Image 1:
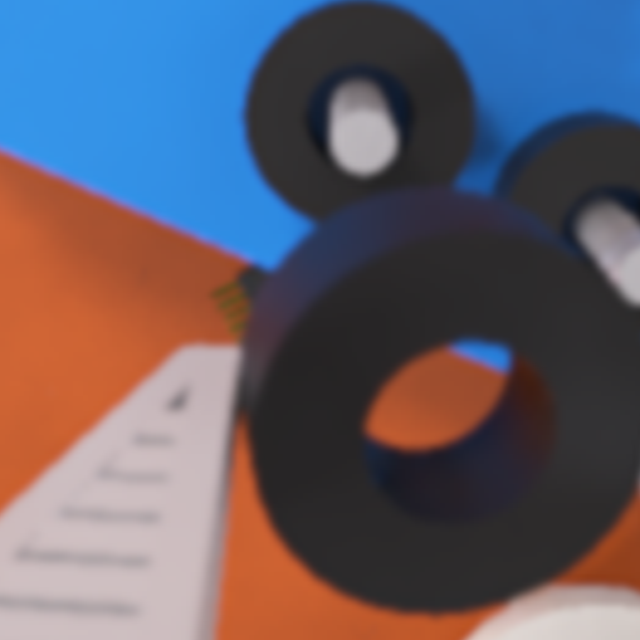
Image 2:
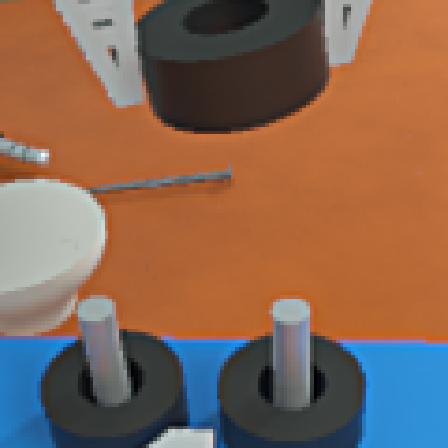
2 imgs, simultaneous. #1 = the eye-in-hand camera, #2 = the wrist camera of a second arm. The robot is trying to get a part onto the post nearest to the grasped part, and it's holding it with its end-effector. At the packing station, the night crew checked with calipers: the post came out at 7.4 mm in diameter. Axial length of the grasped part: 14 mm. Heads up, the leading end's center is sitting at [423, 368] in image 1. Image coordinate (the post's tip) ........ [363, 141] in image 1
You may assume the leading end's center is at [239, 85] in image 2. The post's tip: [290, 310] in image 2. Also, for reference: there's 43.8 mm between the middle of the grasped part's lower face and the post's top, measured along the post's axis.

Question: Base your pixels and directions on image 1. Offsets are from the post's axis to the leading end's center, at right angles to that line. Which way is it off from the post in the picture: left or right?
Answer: Right

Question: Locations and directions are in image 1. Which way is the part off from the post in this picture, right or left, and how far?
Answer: Right, 4.2 mm

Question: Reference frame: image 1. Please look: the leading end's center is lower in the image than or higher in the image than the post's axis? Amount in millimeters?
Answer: lower, 12.4 mm

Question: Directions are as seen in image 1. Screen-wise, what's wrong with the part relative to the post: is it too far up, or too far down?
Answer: It's too far down on the screen.

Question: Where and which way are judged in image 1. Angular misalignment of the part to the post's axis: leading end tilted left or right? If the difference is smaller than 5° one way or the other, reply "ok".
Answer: left
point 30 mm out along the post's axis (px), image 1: [371, 191]
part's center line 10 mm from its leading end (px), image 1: [451, 416]
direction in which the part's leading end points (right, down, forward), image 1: [-0.15, -0.29, 0.95]
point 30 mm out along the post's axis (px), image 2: [289, 182]
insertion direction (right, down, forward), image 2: [-0.05, 0.69, 0.72]
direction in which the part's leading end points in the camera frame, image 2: [0.09, 0.67, 0.74]
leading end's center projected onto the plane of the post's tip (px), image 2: [247, 278]
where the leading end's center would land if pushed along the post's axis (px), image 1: [398, 244]
